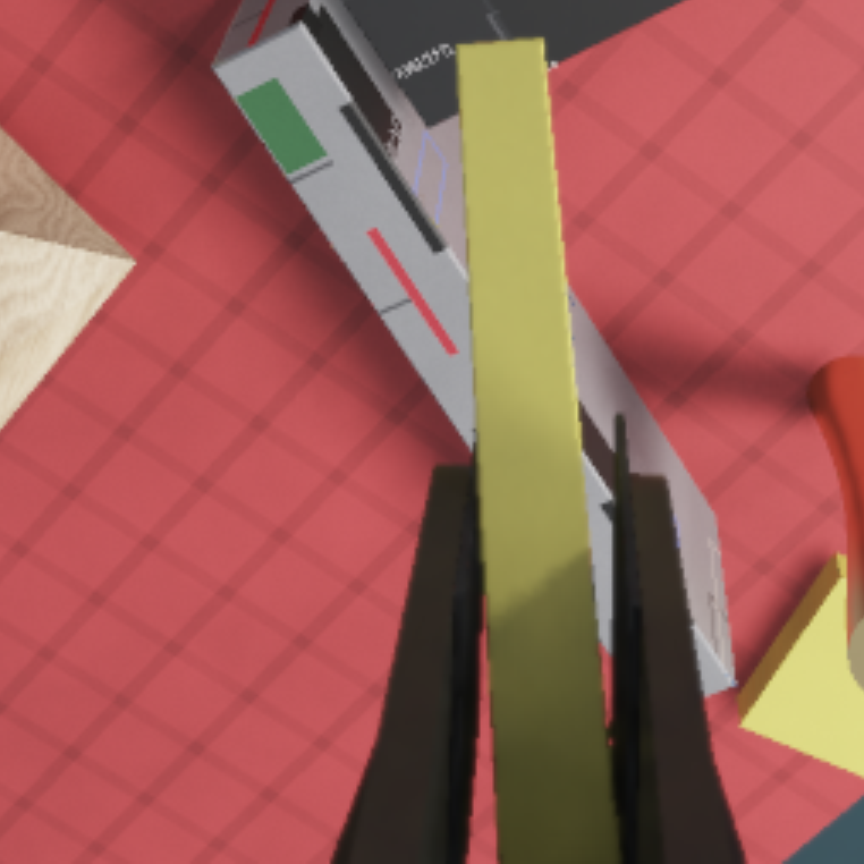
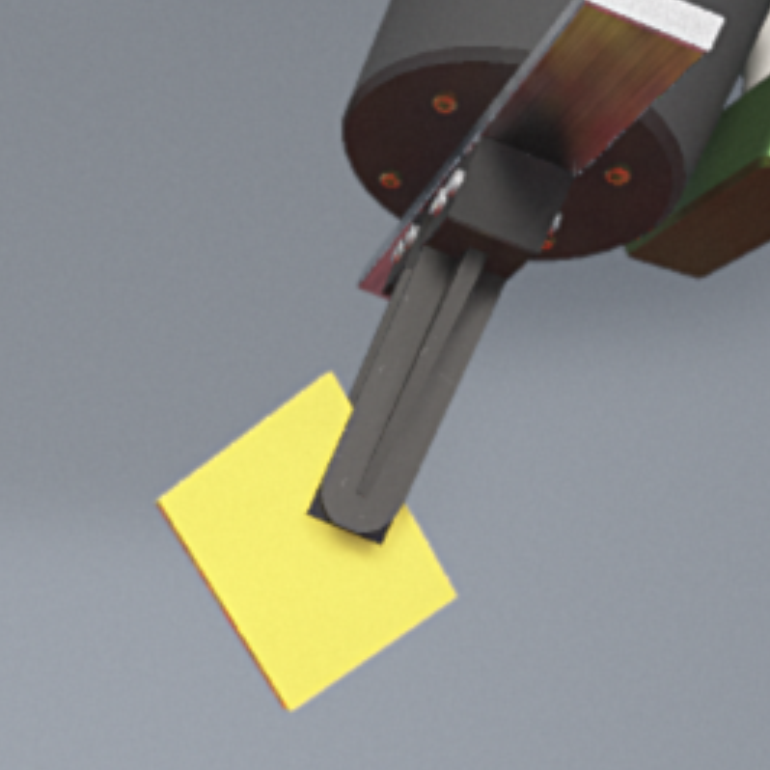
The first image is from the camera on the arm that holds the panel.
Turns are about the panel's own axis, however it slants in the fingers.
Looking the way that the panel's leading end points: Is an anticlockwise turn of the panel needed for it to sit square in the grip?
No
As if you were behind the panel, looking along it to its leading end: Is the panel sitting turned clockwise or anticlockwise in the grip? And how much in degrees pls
Anticlockwise, 7.0°
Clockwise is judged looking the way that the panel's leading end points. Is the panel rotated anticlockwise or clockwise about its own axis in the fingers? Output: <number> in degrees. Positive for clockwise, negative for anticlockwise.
-7.0
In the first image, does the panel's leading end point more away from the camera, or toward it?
Away
